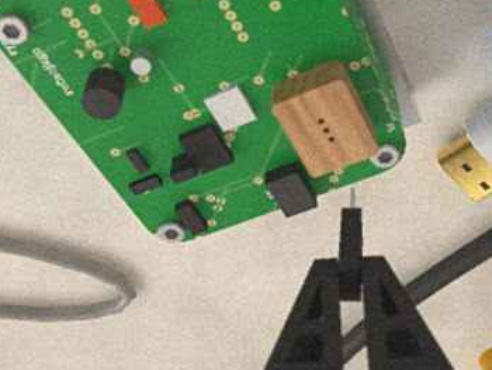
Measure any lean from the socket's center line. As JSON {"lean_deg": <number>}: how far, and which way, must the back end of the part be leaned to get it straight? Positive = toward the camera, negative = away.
{"lean_deg": 2}

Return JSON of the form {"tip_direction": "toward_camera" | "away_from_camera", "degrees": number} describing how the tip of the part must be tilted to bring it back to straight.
{"tip_direction": "away_from_camera", "degrees": 2}

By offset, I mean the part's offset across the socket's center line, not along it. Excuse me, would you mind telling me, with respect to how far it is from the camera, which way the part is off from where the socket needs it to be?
Too far from the camera

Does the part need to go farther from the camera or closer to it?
Closer to the camera, by 3.2 mm.

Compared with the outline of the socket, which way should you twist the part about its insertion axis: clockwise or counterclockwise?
Twist it counterclockwise.

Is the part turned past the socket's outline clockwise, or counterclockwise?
clockwise

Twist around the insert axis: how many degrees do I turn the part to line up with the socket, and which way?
20°, counterclockwise

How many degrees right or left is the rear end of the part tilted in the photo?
7° left.

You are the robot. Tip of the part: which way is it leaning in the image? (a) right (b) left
a

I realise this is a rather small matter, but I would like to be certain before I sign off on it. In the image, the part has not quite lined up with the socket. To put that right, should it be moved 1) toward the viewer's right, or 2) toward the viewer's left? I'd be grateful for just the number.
2
